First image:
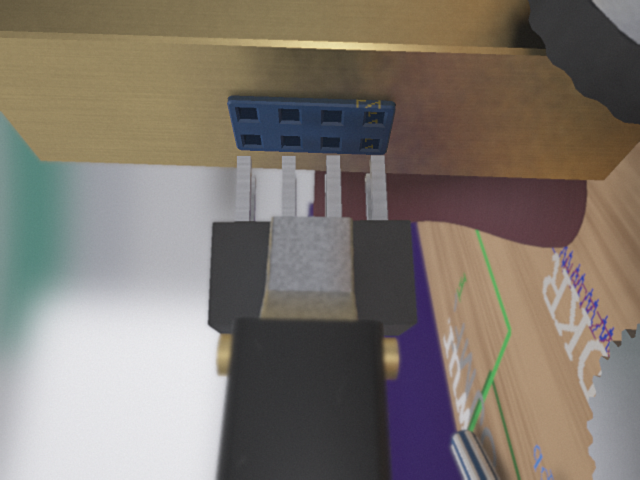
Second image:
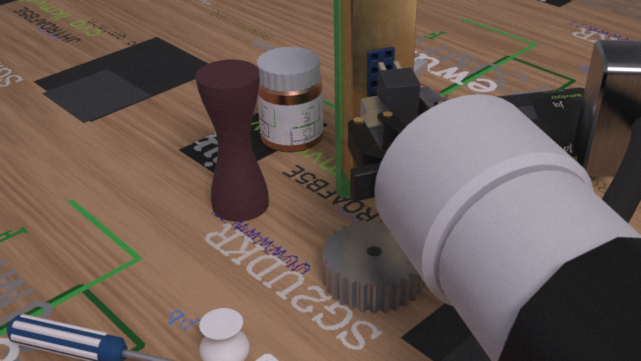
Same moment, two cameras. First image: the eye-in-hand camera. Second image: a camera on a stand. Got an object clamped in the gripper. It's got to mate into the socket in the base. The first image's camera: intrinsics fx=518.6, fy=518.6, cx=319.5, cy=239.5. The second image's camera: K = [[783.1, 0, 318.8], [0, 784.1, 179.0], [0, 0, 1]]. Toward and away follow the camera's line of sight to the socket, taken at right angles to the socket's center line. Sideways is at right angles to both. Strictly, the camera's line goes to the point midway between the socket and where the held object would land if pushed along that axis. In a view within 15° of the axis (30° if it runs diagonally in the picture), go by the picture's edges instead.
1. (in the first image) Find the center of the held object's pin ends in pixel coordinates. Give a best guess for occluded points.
(310, 167)
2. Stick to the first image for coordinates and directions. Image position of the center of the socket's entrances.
(311, 130)
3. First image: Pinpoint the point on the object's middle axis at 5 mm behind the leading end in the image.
(311, 192)
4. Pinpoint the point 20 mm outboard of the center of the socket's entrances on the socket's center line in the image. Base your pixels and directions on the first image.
(306, 220)
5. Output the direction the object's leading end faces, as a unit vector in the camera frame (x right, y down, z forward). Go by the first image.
[-0.01, -0.96, 0.29]
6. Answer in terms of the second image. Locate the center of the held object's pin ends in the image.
(386, 83)
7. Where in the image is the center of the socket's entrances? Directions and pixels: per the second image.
(381, 76)
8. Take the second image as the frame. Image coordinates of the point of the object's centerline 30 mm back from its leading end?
(401, 114)
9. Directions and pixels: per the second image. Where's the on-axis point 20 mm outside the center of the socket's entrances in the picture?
(396, 93)
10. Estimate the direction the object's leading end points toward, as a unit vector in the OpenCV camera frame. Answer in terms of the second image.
[-0.17, -0.60, 0.78]
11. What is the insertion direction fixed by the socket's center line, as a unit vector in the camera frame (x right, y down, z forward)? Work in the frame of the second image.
[-0.34, -0.53, 0.78]
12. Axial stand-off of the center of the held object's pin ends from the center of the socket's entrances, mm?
8.4 mm
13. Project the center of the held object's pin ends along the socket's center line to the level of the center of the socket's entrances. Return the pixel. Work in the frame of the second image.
(380, 77)
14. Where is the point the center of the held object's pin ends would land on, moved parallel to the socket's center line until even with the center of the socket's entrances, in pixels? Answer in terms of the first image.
(312, 132)
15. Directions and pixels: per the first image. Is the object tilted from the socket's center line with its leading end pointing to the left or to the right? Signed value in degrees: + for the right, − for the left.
-3.2
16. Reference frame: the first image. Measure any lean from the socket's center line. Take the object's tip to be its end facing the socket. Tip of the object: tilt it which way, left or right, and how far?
3.2° to the right
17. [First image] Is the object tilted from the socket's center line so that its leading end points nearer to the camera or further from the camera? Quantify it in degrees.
nearer, 9.8 degrees
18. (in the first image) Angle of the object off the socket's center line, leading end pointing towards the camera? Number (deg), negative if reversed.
9.8
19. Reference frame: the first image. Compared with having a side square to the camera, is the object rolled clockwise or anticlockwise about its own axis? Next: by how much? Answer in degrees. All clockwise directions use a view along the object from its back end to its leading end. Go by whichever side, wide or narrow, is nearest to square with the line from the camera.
clockwise, 0.3 degrees
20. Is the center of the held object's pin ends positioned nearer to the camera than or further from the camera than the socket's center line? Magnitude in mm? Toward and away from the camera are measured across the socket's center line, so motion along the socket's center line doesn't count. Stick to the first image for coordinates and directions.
further, 0.4 mm
